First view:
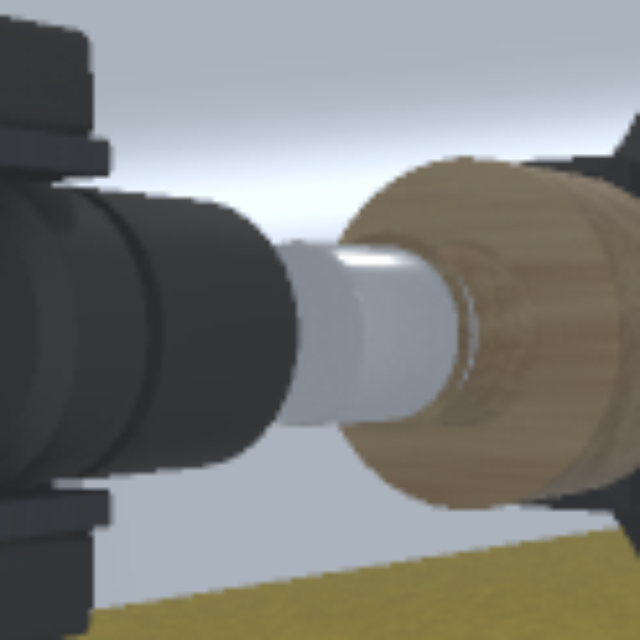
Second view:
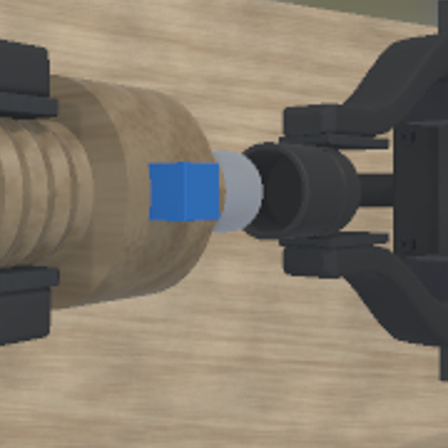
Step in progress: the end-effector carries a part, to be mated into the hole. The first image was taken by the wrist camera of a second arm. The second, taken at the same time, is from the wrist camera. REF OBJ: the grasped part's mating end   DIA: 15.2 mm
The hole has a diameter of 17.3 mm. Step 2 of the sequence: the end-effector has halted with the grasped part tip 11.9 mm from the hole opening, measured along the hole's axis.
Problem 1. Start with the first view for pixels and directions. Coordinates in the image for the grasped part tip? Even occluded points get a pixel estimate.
(290, 333)

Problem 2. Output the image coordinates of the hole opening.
(194, 333)

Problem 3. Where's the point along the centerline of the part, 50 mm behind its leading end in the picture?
(571, 333)

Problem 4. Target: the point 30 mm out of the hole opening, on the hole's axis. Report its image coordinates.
(411, 333)

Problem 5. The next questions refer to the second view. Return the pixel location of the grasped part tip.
(230, 191)

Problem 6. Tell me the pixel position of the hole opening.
(265, 191)

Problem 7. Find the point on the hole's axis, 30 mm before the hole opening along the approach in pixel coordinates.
(168, 191)

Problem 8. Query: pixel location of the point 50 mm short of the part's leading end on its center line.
(19, 192)

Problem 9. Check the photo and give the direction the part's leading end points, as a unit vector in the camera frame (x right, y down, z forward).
[0.63, 0.00, 0.78]

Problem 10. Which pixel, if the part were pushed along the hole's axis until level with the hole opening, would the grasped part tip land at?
(265, 191)

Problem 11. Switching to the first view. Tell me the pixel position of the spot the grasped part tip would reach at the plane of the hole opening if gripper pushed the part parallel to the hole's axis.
(194, 333)

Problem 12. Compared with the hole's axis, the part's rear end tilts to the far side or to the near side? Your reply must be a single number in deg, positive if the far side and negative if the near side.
0
